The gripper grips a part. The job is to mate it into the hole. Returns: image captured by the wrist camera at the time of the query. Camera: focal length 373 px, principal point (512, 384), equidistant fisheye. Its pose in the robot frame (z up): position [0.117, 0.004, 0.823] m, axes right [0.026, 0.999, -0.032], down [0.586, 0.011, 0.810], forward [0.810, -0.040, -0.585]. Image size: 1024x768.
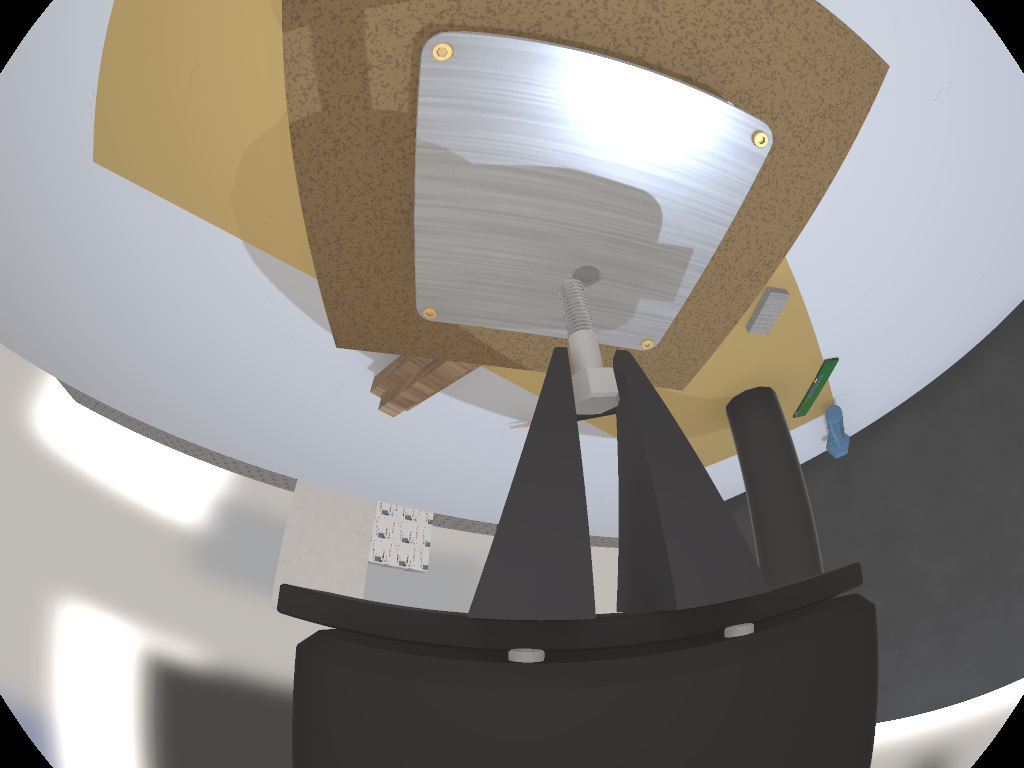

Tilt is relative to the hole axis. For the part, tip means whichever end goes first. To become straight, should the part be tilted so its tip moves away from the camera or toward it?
It should be tilted so its tip moves away from the camera.

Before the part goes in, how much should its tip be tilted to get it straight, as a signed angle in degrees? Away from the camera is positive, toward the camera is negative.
+10°

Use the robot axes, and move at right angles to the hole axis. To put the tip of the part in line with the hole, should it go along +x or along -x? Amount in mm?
4.3 mm +x

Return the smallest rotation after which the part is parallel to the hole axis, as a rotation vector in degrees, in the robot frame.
[7, -9, 0]

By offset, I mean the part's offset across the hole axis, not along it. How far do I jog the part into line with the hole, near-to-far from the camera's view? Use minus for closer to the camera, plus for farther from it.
+5.7 mm

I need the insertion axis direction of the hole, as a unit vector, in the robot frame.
[0.00, 0.00, -1.00]

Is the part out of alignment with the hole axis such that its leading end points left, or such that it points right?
left

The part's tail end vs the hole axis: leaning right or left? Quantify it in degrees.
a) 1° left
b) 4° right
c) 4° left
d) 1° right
b

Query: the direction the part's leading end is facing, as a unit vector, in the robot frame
[-0.16, -0.11, -0.98]
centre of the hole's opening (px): (586, 277)
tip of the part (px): (570, 287)
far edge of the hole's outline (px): (588, 287)
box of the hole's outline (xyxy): [573, 267, 599, 287]
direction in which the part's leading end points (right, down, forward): [-0.09, -0.89, 0.45]
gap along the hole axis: 10.5 mm
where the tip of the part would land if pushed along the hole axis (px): (568, 266)
